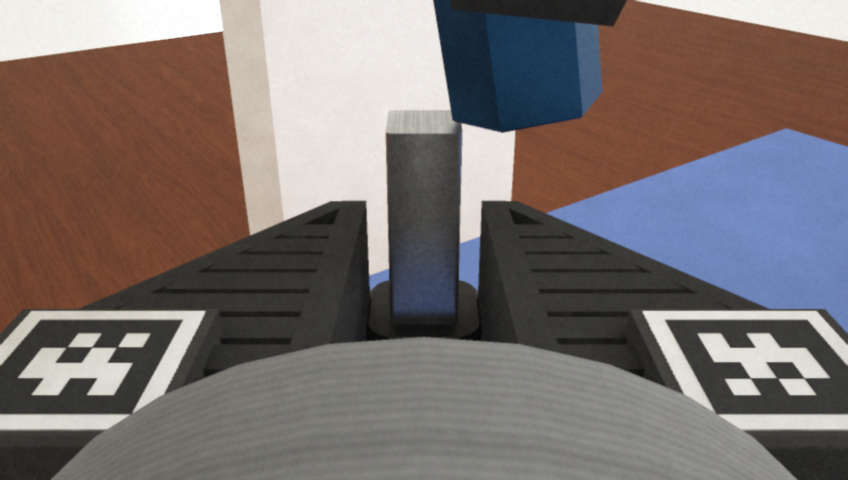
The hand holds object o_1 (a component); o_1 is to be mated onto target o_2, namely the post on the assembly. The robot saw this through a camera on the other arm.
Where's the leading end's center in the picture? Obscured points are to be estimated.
(527, 108)
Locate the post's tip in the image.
(424, 121)
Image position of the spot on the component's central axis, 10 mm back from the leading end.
(518, 28)
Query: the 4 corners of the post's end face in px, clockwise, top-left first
(388, 110), (459, 110), (462, 133), (385, 133)
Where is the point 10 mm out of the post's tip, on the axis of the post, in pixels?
(424, 41)
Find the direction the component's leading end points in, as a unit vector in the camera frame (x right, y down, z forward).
[0.17, 0.89, 0.42]
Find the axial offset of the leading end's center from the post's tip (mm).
1.7 mm
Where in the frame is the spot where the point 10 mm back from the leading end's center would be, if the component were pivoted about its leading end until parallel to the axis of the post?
(533, 27)
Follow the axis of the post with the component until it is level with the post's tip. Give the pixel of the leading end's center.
(526, 121)
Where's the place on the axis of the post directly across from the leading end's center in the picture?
(424, 108)
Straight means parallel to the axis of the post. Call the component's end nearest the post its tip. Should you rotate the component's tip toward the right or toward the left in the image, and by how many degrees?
Toward the left, 10°
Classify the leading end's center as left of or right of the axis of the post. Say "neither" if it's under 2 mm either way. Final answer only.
Right
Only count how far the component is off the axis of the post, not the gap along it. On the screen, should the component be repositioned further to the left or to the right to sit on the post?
It should be repositioned further to the left.
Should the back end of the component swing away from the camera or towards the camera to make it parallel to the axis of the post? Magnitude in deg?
Towards, 1 deg
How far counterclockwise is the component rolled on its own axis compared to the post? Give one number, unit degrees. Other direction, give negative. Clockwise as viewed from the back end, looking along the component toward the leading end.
-26
